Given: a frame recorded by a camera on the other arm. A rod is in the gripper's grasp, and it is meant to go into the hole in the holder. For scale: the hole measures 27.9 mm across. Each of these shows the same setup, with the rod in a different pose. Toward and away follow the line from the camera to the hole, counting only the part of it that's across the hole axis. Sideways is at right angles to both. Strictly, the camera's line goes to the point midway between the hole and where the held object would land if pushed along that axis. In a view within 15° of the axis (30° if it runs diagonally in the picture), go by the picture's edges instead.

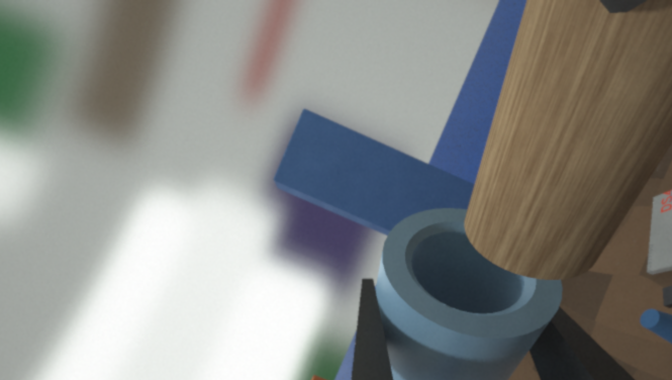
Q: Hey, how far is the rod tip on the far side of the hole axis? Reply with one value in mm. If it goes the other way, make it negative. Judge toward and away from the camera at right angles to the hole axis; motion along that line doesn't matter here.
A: -1.4
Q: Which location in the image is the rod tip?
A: (528, 232)
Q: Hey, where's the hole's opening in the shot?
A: (468, 263)
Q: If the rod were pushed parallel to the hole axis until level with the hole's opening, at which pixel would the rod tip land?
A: (503, 282)
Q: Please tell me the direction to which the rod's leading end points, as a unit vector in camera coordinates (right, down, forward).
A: [0.04, 0.72, 0.70]

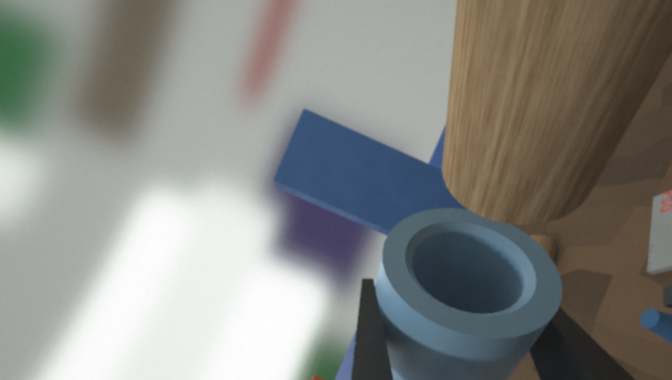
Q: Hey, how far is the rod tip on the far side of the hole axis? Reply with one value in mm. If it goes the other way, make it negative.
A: -4.2
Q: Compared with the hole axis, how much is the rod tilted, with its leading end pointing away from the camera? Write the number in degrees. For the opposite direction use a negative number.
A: 17.2
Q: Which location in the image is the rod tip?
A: (514, 167)
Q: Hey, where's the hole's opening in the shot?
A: (468, 263)
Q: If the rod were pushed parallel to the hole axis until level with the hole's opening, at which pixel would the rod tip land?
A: (469, 276)
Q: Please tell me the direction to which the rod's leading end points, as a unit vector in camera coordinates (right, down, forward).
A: [0.20, 0.53, 0.83]

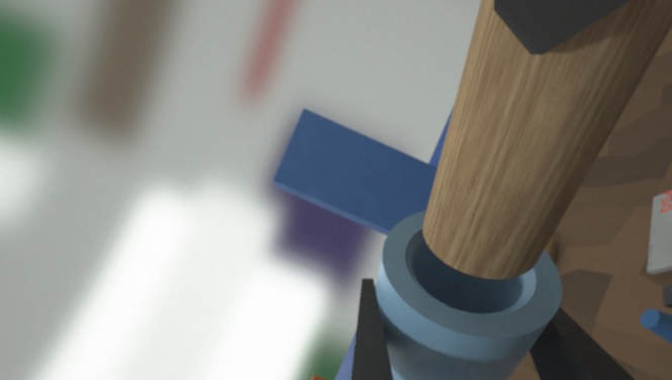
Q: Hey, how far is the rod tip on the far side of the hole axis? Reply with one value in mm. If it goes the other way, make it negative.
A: 0.0
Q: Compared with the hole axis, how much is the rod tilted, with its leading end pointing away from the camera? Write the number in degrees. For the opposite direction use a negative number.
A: 0.0
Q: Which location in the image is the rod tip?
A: (479, 236)
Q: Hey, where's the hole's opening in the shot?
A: (468, 263)
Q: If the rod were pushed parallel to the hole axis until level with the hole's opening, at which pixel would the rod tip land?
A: (468, 263)
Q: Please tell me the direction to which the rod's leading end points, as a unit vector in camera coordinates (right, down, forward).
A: [-0.01, 0.71, 0.70]

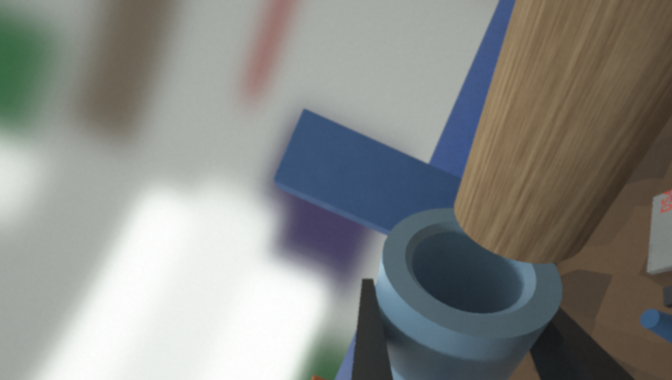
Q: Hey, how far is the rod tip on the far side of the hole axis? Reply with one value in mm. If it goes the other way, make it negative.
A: -1.2
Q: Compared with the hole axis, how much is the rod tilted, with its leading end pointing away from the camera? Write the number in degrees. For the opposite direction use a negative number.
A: 2.2
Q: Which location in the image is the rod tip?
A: (518, 216)
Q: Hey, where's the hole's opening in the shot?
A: (468, 263)
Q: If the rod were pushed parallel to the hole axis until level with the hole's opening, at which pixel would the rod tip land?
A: (490, 275)
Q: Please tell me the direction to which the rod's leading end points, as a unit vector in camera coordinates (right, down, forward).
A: [0.02, 0.69, 0.72]

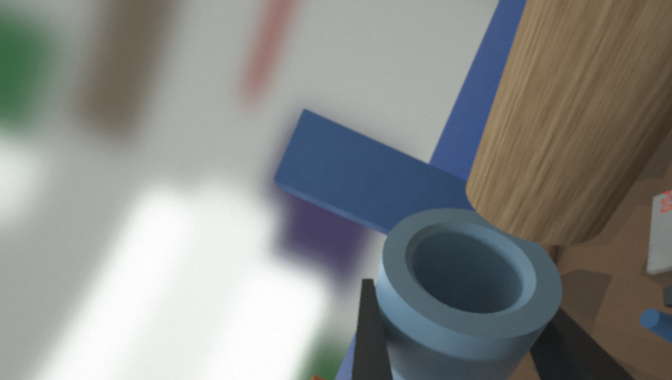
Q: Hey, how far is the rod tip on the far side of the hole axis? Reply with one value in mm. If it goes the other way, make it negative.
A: -0.8
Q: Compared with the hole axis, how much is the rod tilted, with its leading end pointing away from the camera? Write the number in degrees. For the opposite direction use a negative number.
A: 0.0
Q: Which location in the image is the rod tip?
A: (533, 199)
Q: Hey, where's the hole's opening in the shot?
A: (468, 263)
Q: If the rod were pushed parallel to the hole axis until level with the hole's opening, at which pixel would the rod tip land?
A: (495, 276)
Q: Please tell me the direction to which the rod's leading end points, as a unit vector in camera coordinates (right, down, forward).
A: [-0.01, 0.71, 0.70]

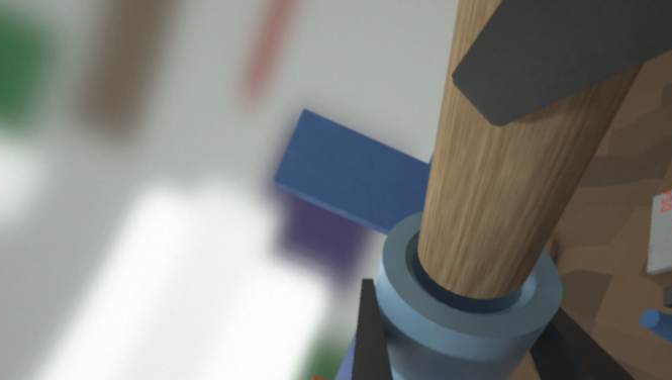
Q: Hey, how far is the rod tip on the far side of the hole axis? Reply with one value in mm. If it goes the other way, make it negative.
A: 0.0
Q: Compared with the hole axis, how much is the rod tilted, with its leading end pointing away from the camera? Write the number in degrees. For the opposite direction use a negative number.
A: 7.5
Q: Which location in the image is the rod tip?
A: (473, 252)
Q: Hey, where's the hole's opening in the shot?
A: (468, 263)
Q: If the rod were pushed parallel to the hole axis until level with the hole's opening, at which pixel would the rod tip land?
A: (468, 263)
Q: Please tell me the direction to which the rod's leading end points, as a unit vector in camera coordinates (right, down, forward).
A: [0.09, 0.64, 0.76]

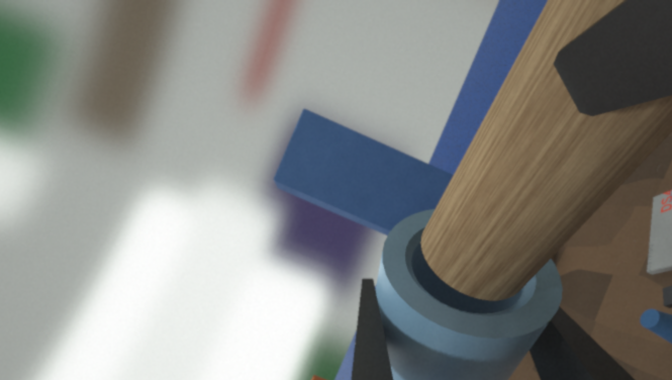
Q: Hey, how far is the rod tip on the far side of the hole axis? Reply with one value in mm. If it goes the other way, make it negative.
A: 0.1
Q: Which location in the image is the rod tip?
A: (472, 254)
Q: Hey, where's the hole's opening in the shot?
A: (468, 263)
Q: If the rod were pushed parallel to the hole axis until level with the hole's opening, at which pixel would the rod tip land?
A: (469, 263)
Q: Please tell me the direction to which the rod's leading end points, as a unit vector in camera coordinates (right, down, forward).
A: [-0.16, 0.65, 0.74]

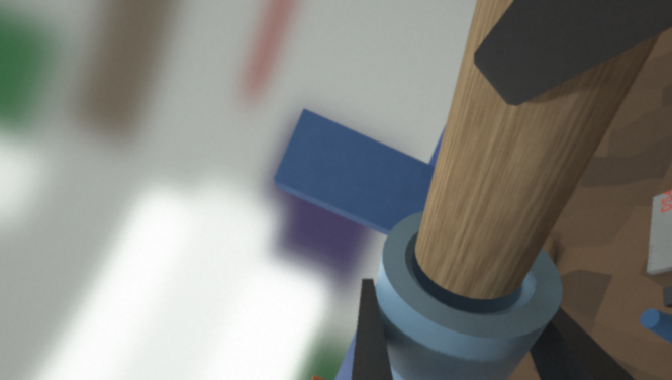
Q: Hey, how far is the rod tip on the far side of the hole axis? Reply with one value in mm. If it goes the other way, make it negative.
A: 0.1
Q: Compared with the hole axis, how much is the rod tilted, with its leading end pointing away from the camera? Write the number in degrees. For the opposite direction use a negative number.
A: 0.0
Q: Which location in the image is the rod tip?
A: (469, 256)
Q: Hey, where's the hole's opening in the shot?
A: (468, 263)
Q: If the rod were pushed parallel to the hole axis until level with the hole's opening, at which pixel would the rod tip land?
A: (466, 262)
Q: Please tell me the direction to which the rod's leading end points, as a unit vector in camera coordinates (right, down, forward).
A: [0.00, 0.72, 0.70]
